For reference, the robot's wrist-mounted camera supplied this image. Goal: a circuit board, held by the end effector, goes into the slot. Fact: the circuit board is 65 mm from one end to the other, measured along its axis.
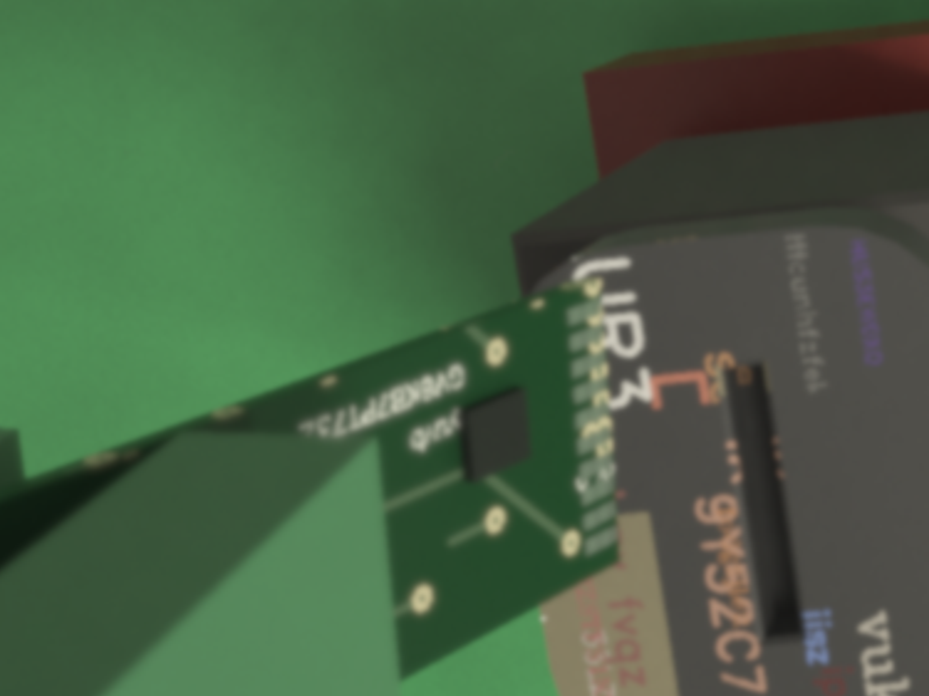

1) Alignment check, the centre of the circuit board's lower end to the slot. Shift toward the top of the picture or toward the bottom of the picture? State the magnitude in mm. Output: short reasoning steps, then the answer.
Tip at (603, 420), slot at (762, 504)
Gap along the axis ≈ 20.1 mm
Pushed straight in, it lands at (663, 358)
Its miss has a component of 145.9 px toward the top of the picture
Scale that way ≈ 11.36 px/mm
Offset = 145.9 / 11.36 = 12.8 mm
Final answer: down, 12.8 mm
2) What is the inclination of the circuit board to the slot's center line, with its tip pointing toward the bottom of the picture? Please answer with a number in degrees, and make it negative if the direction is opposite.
-4
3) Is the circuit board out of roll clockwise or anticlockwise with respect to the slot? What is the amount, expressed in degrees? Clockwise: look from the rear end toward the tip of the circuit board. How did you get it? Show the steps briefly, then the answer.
Across its tip, its midline runs from (593, 277) to (613, 559)
Matched to the slot, that would run from (579, 276) to (627, 561)
So it's rolled about 7° clockwise
Final answer: clockwise, 7 deg
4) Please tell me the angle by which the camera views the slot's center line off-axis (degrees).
20 deg
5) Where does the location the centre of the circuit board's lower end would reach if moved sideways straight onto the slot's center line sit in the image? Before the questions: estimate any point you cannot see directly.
(714, 583)
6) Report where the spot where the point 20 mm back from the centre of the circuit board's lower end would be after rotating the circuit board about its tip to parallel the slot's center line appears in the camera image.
(527, 499)
